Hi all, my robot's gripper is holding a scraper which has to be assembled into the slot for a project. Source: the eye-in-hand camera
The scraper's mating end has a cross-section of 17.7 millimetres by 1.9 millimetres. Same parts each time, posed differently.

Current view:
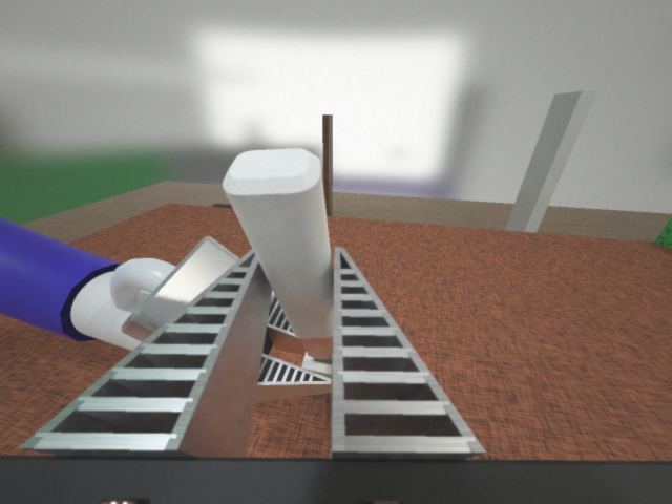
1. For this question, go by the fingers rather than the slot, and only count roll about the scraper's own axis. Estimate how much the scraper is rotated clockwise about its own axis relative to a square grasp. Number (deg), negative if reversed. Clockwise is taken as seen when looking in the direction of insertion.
0
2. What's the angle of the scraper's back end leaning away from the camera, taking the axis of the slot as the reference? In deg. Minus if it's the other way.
-4
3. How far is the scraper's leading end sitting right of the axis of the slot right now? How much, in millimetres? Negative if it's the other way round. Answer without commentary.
-2.3

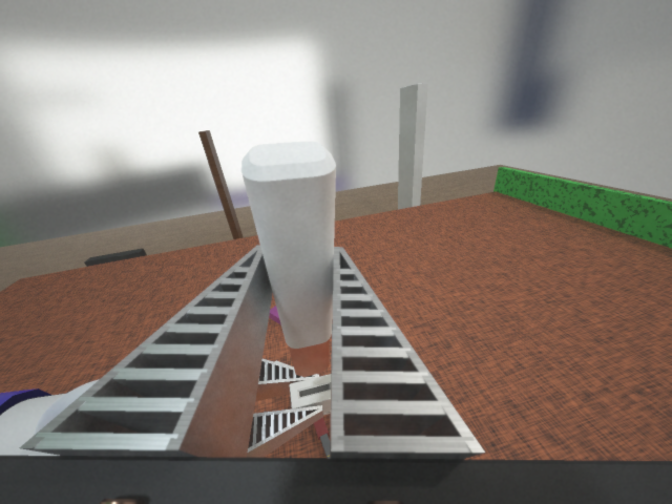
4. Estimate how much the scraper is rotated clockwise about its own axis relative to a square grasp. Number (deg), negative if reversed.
-14
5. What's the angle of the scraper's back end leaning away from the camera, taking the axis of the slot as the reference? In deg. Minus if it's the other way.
0
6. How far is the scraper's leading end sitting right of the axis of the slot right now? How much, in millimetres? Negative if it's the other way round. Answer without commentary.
0.0

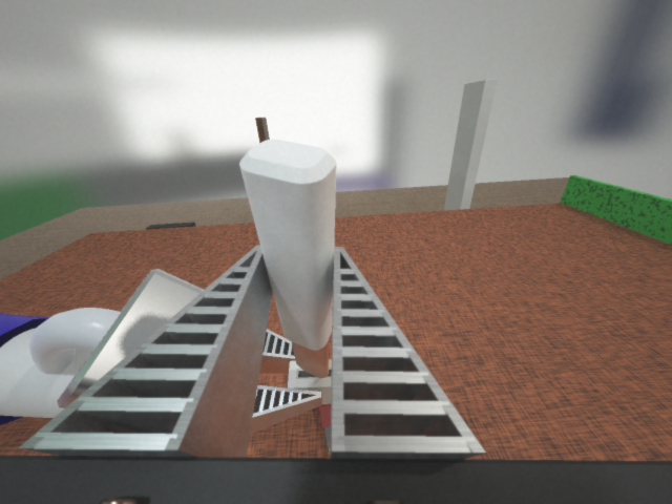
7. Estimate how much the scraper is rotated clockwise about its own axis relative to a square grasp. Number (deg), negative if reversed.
21
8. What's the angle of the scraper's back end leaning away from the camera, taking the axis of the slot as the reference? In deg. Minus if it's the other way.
1
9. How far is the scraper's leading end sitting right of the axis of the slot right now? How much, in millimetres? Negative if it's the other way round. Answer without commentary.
-1.7

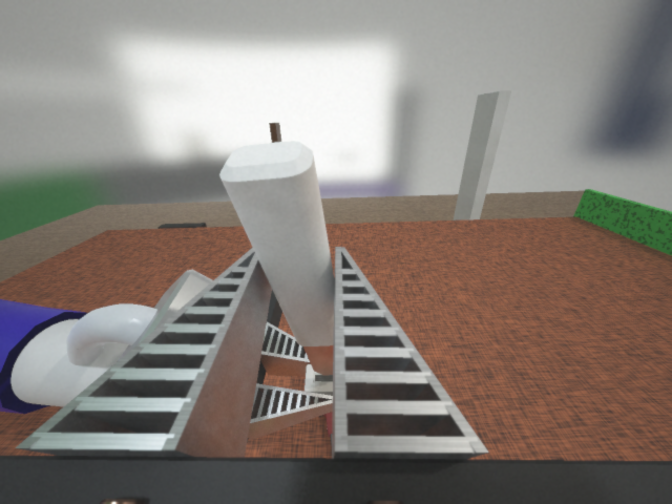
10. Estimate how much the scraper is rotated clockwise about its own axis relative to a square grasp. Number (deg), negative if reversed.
0
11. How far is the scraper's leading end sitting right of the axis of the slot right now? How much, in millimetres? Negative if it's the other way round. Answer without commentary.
0.0

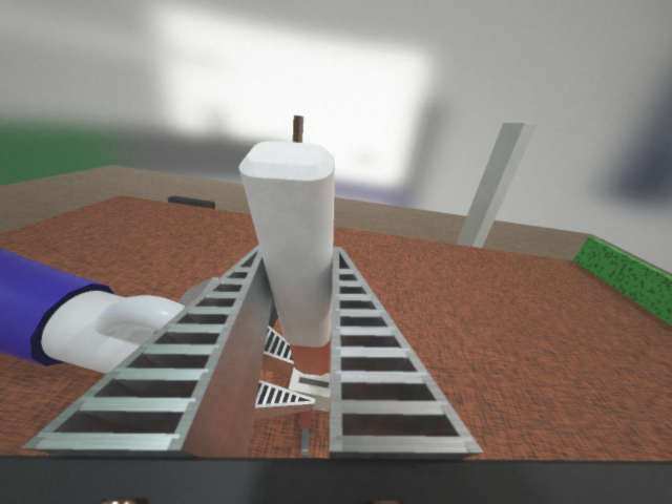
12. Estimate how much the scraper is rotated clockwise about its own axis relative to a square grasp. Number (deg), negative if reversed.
4
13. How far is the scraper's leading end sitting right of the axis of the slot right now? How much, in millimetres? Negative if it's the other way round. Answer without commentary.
-1.8

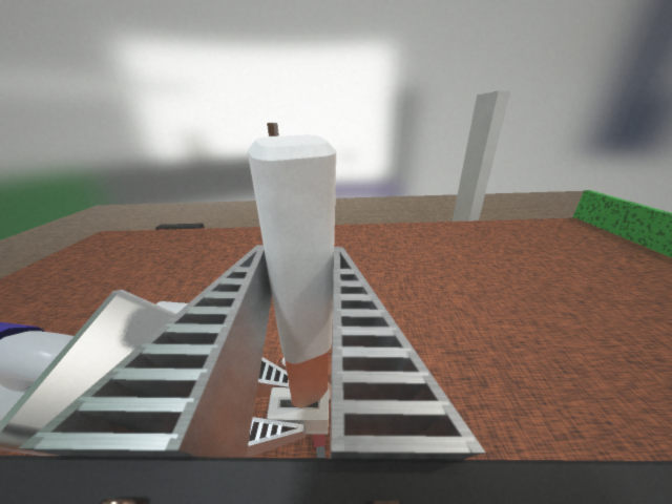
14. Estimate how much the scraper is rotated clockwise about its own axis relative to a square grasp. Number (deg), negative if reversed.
-24
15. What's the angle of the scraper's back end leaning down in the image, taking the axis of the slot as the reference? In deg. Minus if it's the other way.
-10
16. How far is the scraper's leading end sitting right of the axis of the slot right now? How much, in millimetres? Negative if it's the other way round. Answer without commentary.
5.8

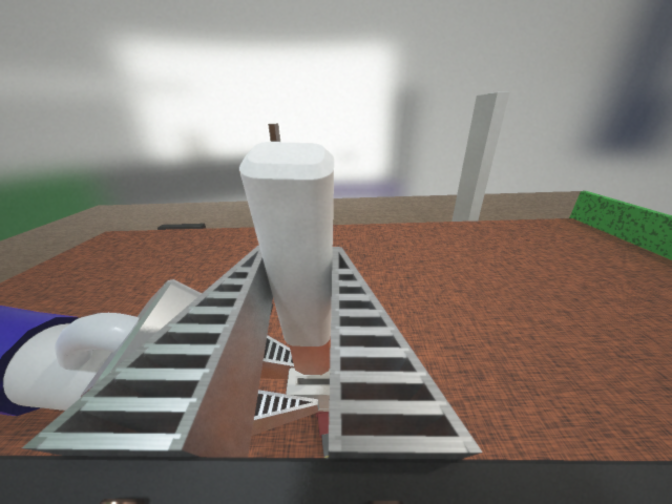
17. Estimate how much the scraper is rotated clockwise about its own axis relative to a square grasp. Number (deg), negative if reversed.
0
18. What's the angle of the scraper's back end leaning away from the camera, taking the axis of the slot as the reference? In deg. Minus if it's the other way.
0
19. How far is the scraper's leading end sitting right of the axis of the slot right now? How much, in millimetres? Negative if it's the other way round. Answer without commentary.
0.0

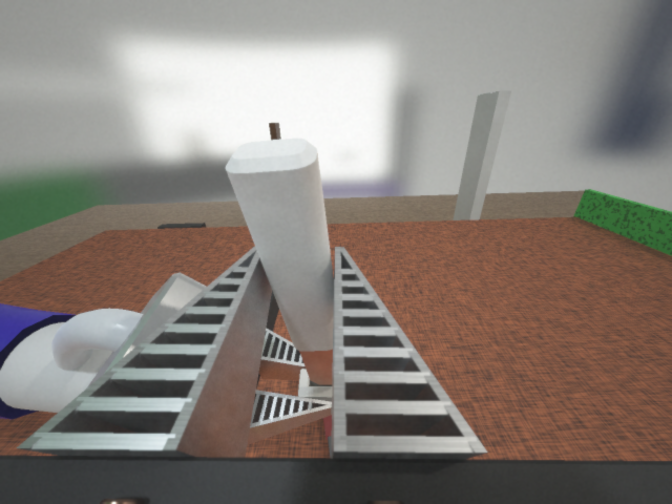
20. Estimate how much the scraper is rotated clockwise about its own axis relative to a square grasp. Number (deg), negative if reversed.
0
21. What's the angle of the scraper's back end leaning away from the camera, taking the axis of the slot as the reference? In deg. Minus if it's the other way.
3
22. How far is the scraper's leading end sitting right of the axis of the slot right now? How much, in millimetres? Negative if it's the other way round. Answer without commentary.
1.2
